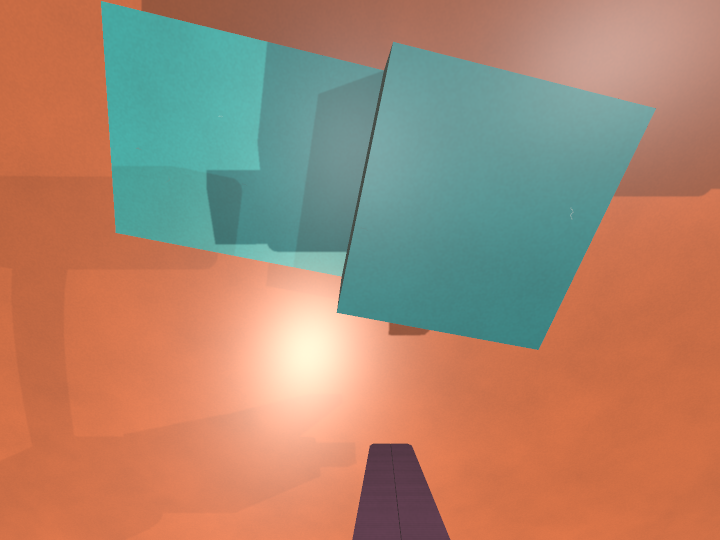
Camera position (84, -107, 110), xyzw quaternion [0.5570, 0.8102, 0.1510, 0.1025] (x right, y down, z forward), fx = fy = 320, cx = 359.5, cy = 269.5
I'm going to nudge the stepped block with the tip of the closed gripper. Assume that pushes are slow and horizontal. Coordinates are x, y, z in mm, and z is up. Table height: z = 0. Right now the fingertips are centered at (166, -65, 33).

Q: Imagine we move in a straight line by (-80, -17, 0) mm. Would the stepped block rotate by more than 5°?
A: Yes.
